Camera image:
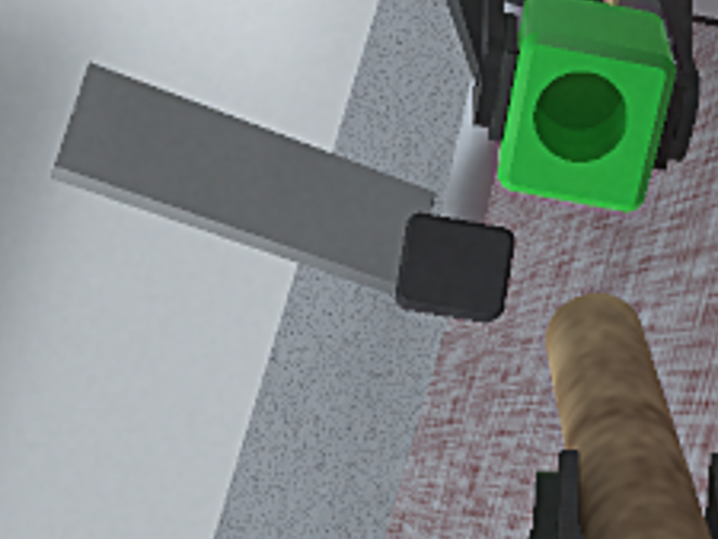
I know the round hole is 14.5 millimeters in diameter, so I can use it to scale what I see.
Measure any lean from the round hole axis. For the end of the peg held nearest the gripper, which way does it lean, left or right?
right

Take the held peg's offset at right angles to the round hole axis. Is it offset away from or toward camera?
Away

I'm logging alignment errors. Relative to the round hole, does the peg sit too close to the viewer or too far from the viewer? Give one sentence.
It sits too far from the viewer.
